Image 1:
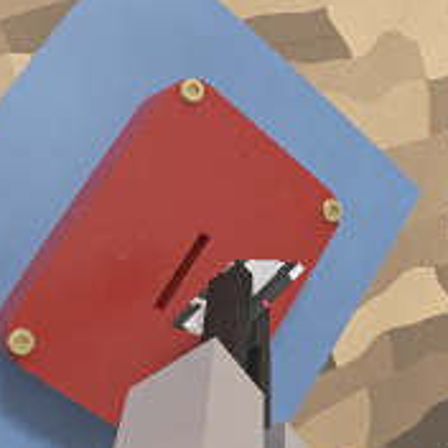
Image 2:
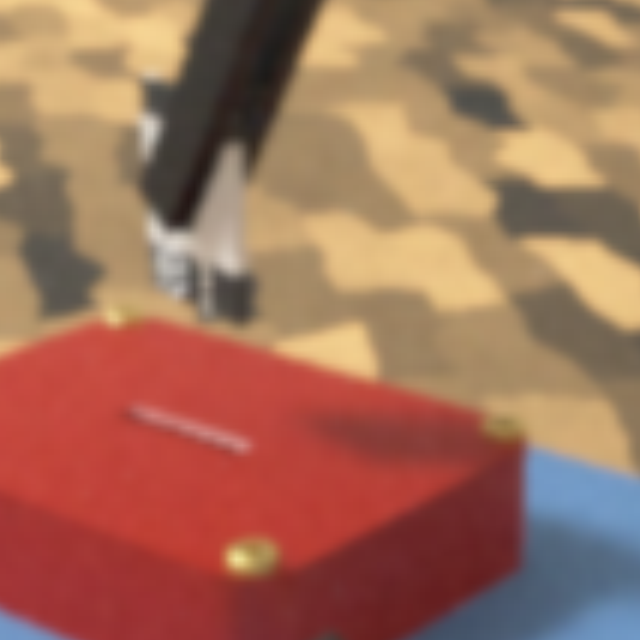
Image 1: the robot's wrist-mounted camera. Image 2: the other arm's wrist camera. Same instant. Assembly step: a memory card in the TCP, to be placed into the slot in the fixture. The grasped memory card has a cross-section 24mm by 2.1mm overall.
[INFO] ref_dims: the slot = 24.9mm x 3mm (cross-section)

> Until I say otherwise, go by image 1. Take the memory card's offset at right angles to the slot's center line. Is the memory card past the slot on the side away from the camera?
No
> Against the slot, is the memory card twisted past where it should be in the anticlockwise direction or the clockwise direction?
clockwise
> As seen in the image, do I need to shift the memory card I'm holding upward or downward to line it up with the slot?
upward
